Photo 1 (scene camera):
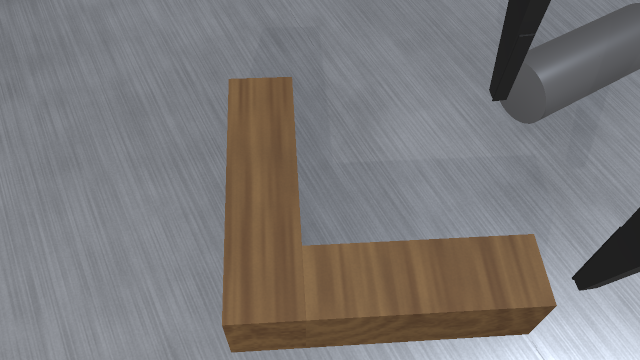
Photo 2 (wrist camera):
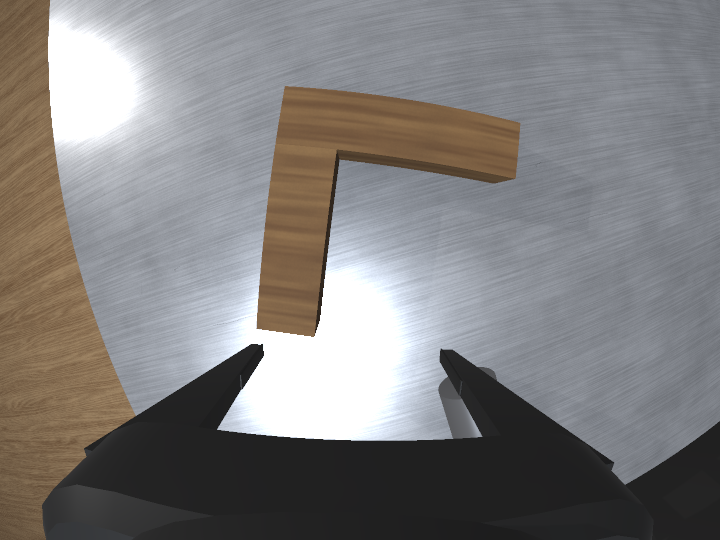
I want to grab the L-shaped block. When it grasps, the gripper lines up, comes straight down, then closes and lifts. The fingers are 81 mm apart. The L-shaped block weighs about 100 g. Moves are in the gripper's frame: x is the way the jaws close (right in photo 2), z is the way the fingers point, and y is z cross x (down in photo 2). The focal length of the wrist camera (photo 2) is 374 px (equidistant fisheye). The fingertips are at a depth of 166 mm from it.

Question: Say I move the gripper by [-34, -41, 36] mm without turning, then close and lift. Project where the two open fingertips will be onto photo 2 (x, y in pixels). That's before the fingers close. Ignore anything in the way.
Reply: [217, 252] and [366, 255]

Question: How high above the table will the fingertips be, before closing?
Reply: 4 mm

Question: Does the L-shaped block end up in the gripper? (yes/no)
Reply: yes

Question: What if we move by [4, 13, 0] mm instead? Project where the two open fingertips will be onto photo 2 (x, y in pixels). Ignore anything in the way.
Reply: [273, 376] and [445, 380]

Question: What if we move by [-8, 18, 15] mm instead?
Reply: [256, 370] and [414, 376]

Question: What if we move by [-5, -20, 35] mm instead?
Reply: [269, 292] and [420, 297]

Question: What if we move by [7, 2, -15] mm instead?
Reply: [271, 368] and [462, 372]
